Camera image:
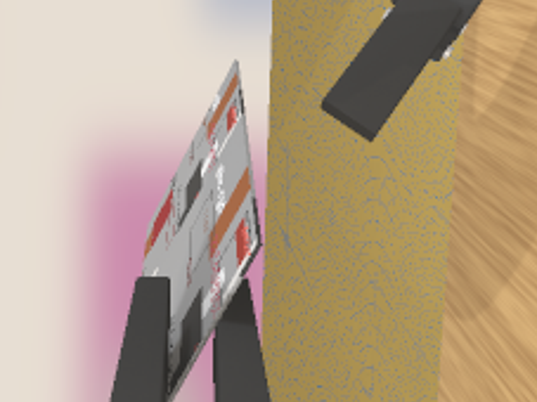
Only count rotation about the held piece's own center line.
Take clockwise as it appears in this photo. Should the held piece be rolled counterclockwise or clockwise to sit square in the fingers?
counterclockwise
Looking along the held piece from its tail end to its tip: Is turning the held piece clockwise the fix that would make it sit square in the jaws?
no
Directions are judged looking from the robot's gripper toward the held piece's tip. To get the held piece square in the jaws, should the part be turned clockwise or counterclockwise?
counterclockwise
